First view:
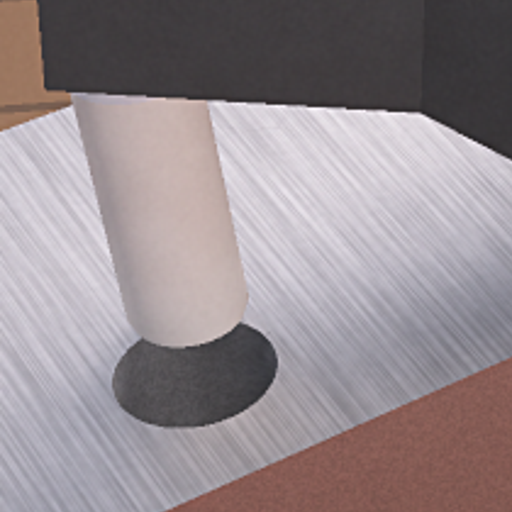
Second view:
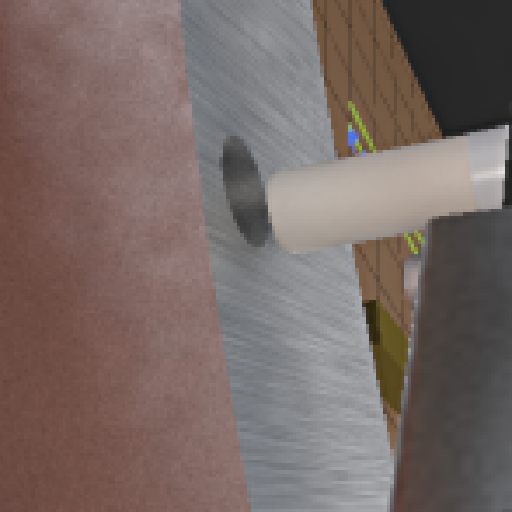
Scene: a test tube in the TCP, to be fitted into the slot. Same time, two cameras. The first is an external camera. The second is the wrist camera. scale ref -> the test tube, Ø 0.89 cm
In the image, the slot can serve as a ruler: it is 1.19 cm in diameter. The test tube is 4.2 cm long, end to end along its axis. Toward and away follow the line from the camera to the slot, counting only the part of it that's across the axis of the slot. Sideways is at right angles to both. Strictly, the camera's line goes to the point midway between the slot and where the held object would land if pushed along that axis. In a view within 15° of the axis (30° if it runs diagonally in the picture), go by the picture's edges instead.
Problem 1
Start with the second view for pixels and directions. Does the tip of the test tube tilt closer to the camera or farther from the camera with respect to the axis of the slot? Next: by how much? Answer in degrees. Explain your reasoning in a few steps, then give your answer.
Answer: Tip at (278, 213)
20 mm back along its center line: (465, 178)
If it were straight, that would be at (460, 167)
The difference has a component of 2.6 px farther from the camera
At about 1.72 px/mm, that's 2.6 / 1.72 = 1.5 mm
Its rear end leans asin(1.5 / 20) = 4° that way, so its tip points closer to the camera
Answer: 4° closer

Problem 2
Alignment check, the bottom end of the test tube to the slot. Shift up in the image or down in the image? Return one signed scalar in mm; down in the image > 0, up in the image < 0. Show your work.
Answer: Tip at (278, 213), slot at (246, 191)
Gap along the axis ≈ 1.7 mm
Pushed straight in, it lands at (263, 216)
Its miss has a component of 28.8 px down in the image
Scale that way ≈ 9.65 px/mm
Offset = 28.8 / 9.65 = 3.0 mm
Answer: -3.0

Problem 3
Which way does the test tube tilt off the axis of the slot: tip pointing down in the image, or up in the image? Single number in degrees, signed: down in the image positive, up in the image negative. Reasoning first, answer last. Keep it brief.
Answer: Tip at (278, 213)
20 mm back along its center line: (465, 178)
If it were straight, that would be at (460, 167)
The difference has a component of 12.2 px down in the image
At about 9.77 px/mm, that's 12.2 / 9.77 = 1.2 mm
Its rear end leans asin(1.2 / 20) = 3° that way, so its tip points up in the image
Answer: -3

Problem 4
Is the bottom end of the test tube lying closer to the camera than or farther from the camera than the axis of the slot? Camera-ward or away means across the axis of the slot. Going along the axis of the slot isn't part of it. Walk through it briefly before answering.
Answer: The second view: tip at (278, 213), slot at (246, 191)
The first view: tip at (189, 314), slot at (195, 372)
Let g be the gap along the axis, d the offset away from the second view's camera, and s the offset downward in the second view
s ≈ 3.0 mm
In the second view it looks 2.7 mm out along the axis: 0.94 g + 0.33 d = 2.7
In the first view it looks 0.6 mm across the axis (right is positive): -0.55 d + 0.84 s = 0.6
Solving: g = 1.6 mm, d = 3.5 mm
Answer: farther
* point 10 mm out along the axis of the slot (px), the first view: (169, 269)
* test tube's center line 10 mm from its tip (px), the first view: (164, 203)
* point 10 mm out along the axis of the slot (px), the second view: (336, 168)
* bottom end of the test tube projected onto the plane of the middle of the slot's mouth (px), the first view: (193, 331)
